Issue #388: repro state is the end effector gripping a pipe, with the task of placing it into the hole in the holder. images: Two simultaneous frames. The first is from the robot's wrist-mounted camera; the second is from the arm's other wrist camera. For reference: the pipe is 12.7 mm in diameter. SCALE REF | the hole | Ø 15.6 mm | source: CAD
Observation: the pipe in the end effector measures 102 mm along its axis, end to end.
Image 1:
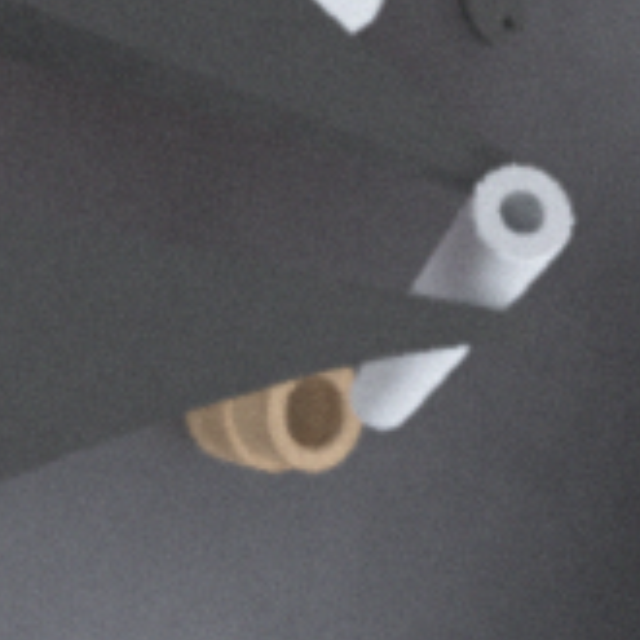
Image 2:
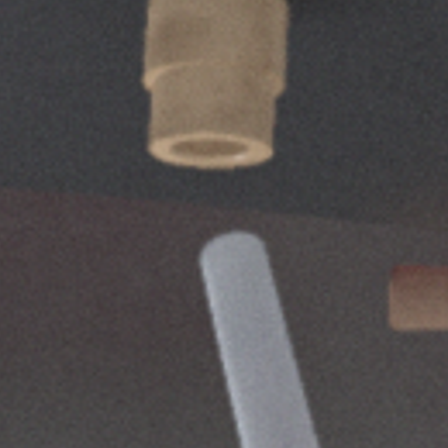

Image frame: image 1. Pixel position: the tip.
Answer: x=381, y=396
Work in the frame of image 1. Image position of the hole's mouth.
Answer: x=316, y=412
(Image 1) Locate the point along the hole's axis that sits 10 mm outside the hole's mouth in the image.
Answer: x=345, y=417
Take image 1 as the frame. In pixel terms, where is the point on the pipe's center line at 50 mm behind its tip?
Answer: x=433, y=328
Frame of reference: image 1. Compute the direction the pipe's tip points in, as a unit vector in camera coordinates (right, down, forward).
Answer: [-0.29, 0.25, 0.92]
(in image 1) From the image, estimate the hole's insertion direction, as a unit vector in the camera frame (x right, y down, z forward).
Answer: [-0.72, -0.06, 0.69]
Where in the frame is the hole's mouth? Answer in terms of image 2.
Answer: x=210, y=151
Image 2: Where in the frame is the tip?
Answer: x=232, y=254
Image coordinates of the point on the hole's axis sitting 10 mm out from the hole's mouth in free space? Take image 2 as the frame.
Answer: x=208, y=198
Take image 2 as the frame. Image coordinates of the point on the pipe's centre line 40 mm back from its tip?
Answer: x=273, y=420
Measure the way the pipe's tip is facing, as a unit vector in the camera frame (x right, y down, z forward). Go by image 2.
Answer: [-0.26, -0.83, 0.49]
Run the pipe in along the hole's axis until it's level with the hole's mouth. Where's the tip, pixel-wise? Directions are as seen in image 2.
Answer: x=236, y=150
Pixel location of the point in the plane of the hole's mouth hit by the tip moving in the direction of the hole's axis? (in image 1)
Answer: x=318, y=387
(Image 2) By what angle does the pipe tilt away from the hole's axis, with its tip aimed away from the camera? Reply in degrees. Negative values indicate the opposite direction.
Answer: 32
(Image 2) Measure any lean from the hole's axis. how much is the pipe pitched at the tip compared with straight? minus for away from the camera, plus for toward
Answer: -32°
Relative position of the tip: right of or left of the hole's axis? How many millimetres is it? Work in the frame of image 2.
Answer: right, 5 mm
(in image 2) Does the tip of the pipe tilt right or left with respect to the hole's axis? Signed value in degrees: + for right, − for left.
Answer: -11
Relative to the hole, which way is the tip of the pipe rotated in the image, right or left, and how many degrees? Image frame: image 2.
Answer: Left, 11 degrees
